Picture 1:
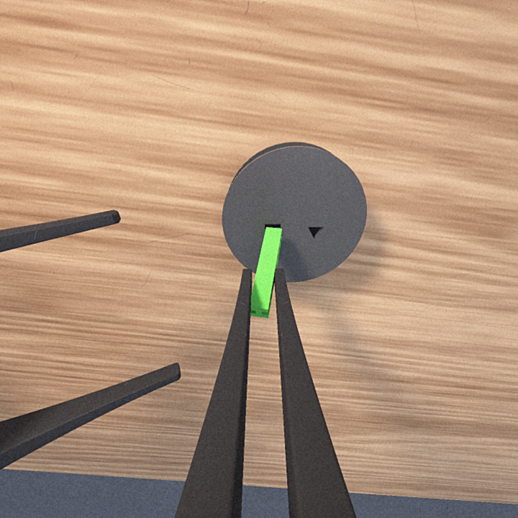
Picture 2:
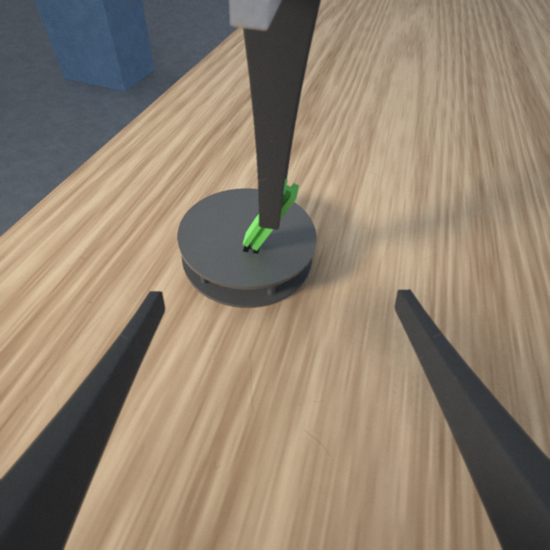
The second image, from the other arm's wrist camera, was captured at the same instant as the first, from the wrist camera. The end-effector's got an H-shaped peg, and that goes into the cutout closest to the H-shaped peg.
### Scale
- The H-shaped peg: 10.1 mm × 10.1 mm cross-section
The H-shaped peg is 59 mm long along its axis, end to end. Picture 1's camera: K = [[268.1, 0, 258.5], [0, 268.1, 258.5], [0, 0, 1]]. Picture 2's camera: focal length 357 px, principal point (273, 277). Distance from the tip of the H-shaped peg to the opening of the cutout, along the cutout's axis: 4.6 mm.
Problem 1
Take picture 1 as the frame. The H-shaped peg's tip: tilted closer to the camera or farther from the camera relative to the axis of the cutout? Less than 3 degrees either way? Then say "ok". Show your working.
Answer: If it were straight, the H-shaped peg would be seen about 25° from end-on
It's seen about 46° from end-on
Its rear end leans 46 - 25 = 21° farther from the camera, so its tip points closer to the camera
Final answer: closer

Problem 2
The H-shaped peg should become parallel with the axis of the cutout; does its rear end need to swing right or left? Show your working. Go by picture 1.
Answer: Tip at (274, 233)
50 mm back along its center line: (261, 298)
If it were straight, that would be at (277, 275)
The difference has a component of 19.0 px left
At about 1.9 px/mm, that's 19.0 / 1.9 = 10.0 mm
Its rear end leans asin(10.0 / 50) = 12° that way, so its tip points right
Final answer: right

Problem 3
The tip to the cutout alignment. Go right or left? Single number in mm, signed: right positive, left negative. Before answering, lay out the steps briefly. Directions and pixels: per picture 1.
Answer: Tip at (274, 233), cutout at (272, 231)
Gap along the axis ≈ 4.6 mm
Pushed straight in, it lands at (273, 230)
Its miss has a component of 1.1 px right
Scale that way ≈ 1.47 px/mm
Offset = 1.1 / 1.47 = 0.7 mm
Final answer: -0.7

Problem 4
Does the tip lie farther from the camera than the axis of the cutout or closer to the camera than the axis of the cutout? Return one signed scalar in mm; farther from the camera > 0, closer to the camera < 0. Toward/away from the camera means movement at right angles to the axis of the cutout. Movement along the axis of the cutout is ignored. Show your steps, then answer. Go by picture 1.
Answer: Picture 1: tip at (274, 233), cutout at (272, 231)
Picture 2: tip at (251, 241), cutout at (251, 247)
Let g be the gap along the axis, d the offset away from picture 1's camera, and s the offset to the right in picture 1
s ≈ 0.7 mm
In picture 1 it looks 1.5 mm out along the axis: 0.41 g + 0.91 d = 1.5
In picture 2 it looks 3.7 mm out along the axis: 0.69 g - 0.06 d + 0.72 s = 3.7
Solving: g = 4.6 mm, d = -0.4 mm
Final answer: -0.4

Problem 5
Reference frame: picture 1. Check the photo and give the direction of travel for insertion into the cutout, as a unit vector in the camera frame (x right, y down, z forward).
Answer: [0.01, -0.50, 0.86]

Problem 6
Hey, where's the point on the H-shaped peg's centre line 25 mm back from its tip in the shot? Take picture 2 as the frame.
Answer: (265, 221)

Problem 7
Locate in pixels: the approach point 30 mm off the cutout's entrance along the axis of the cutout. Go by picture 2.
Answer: (252, 212)

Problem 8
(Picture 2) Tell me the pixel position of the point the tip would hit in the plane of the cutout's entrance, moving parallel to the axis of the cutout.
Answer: (251, 246)
